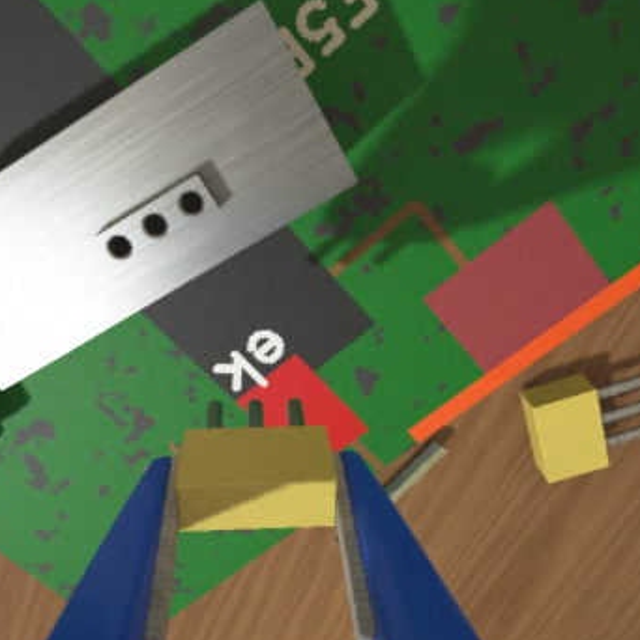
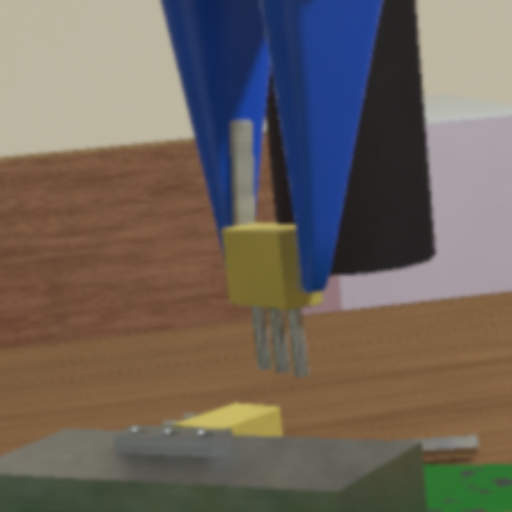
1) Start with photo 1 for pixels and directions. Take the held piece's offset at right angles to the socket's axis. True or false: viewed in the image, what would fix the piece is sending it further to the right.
False
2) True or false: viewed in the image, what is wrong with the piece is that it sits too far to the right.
True
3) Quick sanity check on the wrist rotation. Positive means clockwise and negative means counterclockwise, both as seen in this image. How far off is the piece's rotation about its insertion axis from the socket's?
30°
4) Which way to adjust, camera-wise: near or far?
Near.
